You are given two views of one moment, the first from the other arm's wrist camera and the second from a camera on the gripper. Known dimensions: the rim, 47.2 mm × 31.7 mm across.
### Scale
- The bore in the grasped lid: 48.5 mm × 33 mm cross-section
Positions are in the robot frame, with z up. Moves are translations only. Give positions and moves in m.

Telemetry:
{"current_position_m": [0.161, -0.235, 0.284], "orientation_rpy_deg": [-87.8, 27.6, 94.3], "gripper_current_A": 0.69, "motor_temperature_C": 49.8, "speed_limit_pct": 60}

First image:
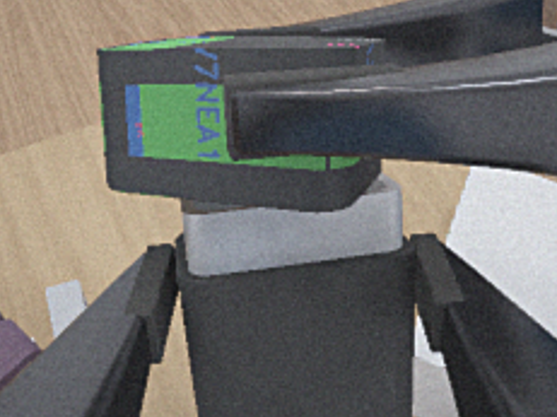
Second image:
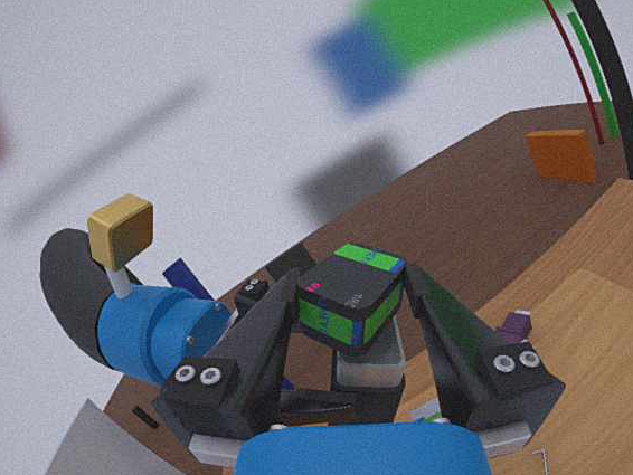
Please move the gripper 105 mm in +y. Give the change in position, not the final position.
[0.000, 0.105, 0.000]
